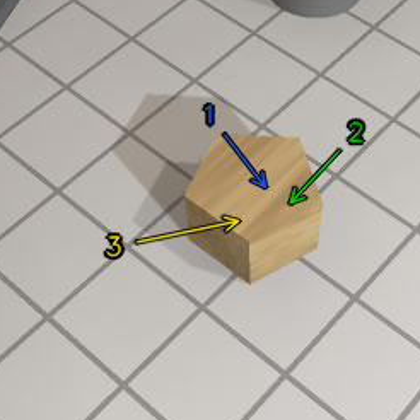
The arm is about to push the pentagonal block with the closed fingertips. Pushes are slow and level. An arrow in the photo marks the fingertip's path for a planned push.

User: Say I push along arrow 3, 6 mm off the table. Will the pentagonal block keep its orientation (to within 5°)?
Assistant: Yes
